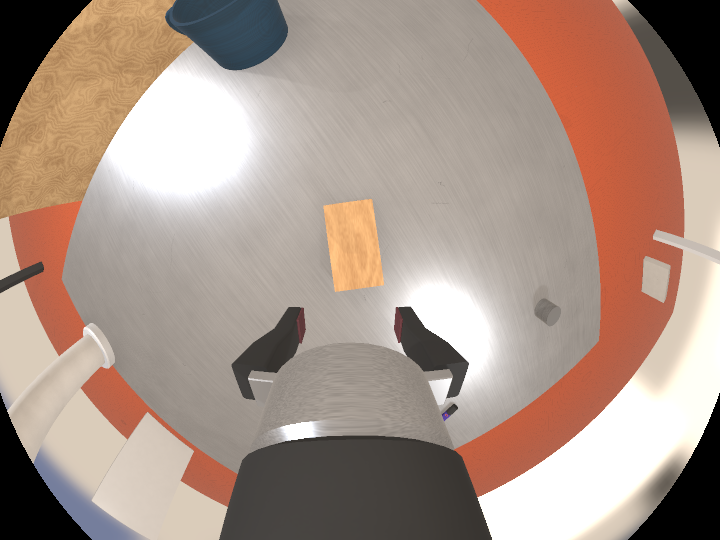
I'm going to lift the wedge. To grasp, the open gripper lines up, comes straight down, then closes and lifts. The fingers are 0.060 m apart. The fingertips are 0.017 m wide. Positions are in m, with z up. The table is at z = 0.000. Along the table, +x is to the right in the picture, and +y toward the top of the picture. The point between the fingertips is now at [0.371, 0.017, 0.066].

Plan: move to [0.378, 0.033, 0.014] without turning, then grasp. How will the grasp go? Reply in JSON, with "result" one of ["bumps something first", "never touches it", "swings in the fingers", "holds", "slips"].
{"result": "holds"}

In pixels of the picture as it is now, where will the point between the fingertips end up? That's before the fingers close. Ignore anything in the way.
[357, 272]

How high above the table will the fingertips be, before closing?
0.014 m

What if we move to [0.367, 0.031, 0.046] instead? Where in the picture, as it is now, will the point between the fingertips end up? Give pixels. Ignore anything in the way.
[343, 288]

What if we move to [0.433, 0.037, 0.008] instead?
[419, 264]

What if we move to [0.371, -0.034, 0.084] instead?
[351, 392]

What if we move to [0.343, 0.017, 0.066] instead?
[307, 319]

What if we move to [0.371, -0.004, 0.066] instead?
[350, 344]

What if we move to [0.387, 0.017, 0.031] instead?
[369, 297]

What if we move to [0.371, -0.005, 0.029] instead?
[350, 321]
